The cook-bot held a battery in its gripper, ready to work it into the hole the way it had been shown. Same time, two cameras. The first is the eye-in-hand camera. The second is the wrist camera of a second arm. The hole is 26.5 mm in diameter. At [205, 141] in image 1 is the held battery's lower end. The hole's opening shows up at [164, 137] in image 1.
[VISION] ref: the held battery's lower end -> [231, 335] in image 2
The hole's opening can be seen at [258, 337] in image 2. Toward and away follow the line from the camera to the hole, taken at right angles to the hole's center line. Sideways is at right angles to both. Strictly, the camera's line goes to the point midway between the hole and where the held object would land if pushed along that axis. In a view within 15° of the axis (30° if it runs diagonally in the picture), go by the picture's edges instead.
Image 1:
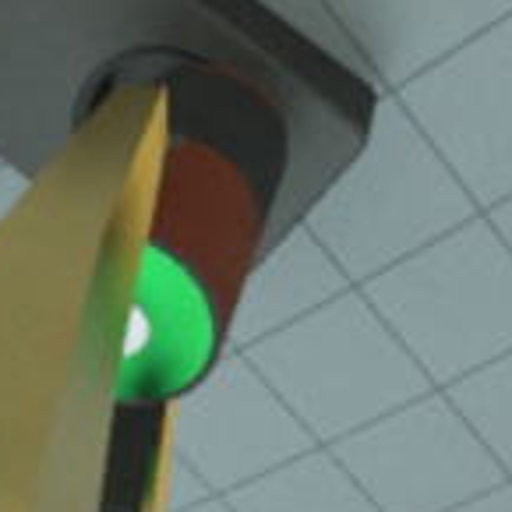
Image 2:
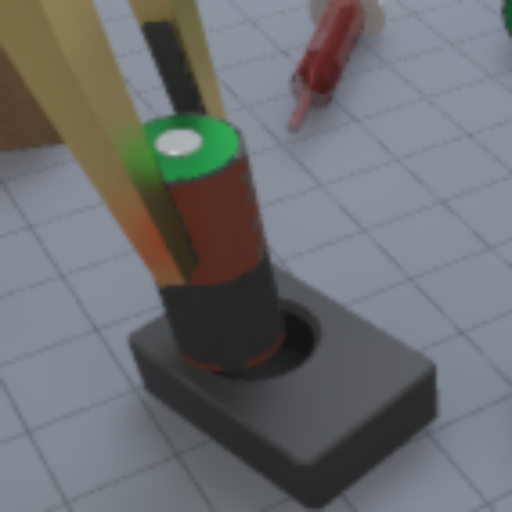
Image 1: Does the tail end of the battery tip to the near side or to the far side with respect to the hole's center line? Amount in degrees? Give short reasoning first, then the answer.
If it were straight, the battery would be seen about 28° from end-on
It's seen about 28° from end-on
Its tail end leans 28 - 28 = 0°
So: 0°
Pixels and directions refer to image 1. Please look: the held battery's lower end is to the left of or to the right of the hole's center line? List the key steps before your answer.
Tip at [205, 141], hole at [164, 137]
Gap along the axis ≈ 0.2 mm
Pushed straight in, it lands at [205, 141]
Its miss has a component of 38.0 px right
Scale that way ≈ 6.46 px/mm
Offset = 38.0 / 6.46 = 5.9 mm
So: right
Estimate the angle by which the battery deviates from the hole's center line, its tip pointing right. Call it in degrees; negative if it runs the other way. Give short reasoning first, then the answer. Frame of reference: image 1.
Tip at [205, 141]
30 mm back along its center line: [156, 236]
If it were straight, that would be at [155, 236]
The difference has a component of 1.0 px right
At about 7.63 px/mm, that's 1.0 / 7.63 = 0.1 mm
Its tail end leans asin(0.1 / 30) = 0° that way
So: 0
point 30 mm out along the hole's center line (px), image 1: [107, 230]
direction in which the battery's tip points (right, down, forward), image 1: [0.19, -0.33, 0.92]
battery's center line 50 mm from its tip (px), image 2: [179, 146]
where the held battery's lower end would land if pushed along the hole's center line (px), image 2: [231, 335]
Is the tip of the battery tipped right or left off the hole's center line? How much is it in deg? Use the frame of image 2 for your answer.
0°
